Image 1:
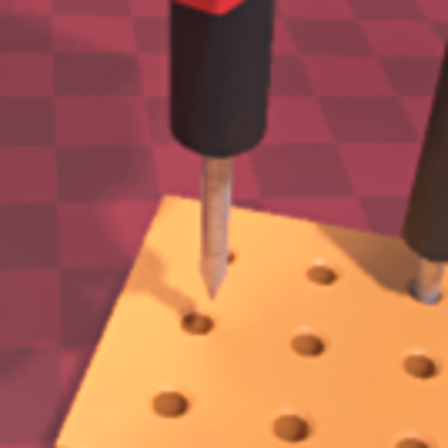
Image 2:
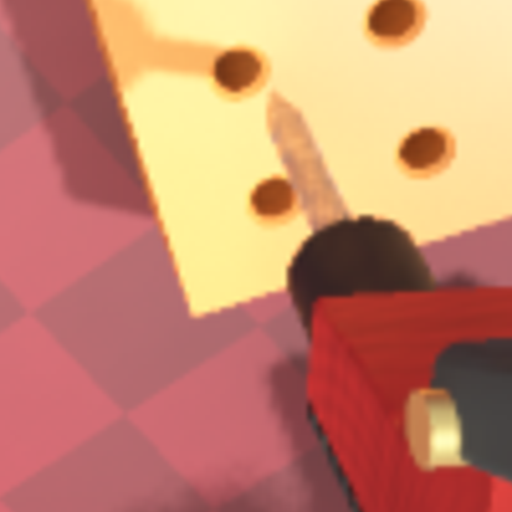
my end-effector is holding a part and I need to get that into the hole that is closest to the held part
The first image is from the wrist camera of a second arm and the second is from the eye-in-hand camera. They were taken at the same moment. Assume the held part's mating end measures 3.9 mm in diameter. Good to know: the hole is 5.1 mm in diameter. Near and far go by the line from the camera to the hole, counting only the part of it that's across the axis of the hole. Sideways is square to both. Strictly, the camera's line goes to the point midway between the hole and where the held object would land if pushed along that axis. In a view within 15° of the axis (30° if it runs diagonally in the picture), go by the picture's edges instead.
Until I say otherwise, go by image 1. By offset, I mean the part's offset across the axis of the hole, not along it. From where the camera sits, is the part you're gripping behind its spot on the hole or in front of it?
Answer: In front

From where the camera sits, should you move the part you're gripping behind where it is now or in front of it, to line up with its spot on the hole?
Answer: Behind

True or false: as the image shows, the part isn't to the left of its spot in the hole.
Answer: True

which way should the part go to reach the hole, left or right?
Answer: left

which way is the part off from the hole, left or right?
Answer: right

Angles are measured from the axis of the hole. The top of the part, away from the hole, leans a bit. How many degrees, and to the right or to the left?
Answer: 2° to the left

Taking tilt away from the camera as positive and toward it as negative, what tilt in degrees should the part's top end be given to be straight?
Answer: +5°

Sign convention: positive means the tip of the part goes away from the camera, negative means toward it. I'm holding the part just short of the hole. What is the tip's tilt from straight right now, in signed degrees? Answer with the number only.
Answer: 5
